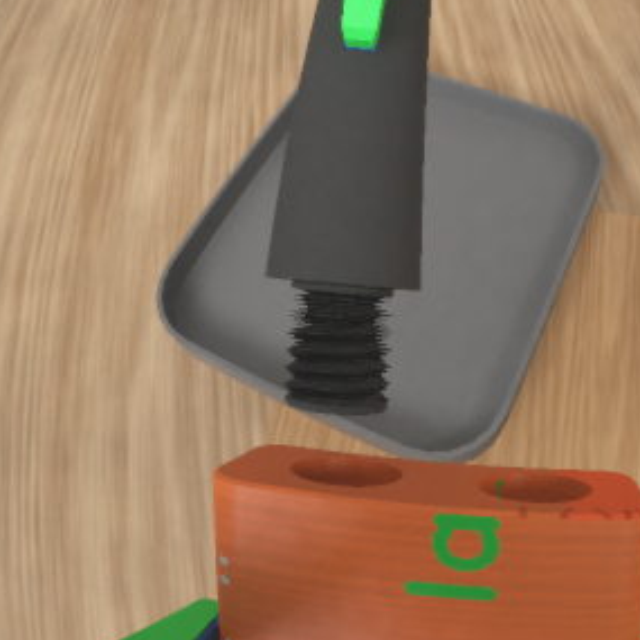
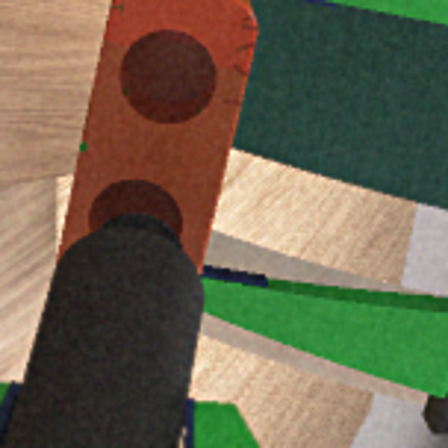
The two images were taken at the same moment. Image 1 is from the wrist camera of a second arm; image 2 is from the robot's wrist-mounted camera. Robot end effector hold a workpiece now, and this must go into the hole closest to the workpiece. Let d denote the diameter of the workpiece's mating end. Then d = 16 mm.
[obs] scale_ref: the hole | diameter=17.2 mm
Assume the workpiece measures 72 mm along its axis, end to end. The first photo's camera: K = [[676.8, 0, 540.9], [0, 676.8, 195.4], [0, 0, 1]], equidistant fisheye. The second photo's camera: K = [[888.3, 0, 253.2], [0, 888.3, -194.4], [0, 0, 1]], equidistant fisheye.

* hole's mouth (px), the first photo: [346, 471]
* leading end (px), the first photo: [335, 406]
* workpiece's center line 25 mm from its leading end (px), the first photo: [346, 238]
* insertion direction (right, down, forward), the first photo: [-0.06, 0.98, -0.17]
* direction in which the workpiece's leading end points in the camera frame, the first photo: [-0.06, 0.99, -0.16]
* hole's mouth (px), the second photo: [135, 222]
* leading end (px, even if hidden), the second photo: [137, 252]
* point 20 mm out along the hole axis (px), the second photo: [124, 264]
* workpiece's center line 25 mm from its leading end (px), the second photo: [122, 314]
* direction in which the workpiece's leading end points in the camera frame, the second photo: [-0.04, 0.12, 0.99]
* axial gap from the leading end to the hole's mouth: 10.2 mm
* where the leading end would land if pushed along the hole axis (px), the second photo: [142, 232]
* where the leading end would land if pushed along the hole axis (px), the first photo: [333, 472]
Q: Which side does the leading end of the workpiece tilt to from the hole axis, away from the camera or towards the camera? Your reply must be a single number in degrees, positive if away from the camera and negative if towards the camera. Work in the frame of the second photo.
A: 0.0
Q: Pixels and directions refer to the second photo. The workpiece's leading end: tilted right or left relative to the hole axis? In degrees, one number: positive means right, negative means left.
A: -0.1
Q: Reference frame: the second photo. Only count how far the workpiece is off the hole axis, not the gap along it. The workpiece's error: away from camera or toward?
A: Away from the camera.
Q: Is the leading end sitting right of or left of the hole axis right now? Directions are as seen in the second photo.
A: right
